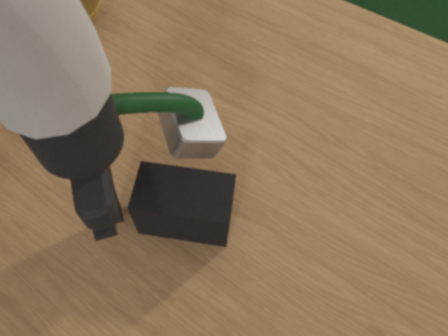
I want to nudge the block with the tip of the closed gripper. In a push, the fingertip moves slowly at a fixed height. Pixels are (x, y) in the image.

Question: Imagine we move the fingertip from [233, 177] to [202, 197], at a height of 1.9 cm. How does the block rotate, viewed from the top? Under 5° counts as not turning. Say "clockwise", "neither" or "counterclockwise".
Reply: clockwise
